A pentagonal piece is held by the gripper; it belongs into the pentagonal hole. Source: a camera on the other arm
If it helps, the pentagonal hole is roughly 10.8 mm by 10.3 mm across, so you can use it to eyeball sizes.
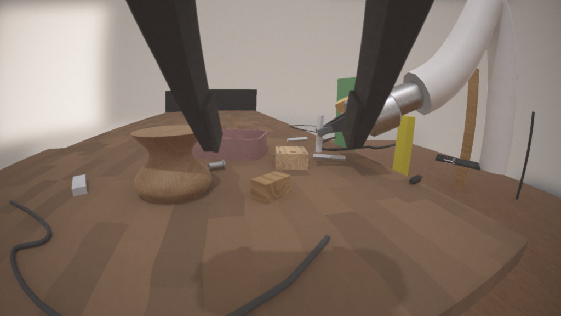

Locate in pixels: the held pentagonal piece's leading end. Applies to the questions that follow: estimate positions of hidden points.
[318, 152]
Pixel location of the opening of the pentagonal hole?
[293, 151]
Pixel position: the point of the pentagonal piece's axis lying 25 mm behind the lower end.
[319, 134]
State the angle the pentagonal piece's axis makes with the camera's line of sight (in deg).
78
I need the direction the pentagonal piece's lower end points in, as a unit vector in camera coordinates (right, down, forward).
[-0.03, 0.97, 0.24]
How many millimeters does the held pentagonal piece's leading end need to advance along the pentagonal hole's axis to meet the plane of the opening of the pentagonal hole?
0.2 mm
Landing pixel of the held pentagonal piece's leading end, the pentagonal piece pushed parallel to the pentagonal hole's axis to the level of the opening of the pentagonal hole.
[318, 152]
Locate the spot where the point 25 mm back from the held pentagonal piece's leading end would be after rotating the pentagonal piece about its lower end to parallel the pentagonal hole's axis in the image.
[319, 134]
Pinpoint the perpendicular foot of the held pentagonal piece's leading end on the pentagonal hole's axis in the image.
[293, 151]
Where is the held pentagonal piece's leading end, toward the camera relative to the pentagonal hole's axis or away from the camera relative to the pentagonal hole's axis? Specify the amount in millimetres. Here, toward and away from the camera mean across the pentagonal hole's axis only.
Unclear from this view: somewhere between 2.0 mm away and 28.0 mm away. I'd look again from closer, or from another side.
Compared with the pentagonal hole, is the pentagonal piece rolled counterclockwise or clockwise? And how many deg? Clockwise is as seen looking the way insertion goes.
Hard to tell from this view: somewhere between 61 degrees clockwise and 12 degrees counterclockwise. I'd look again from closer, or from another side.
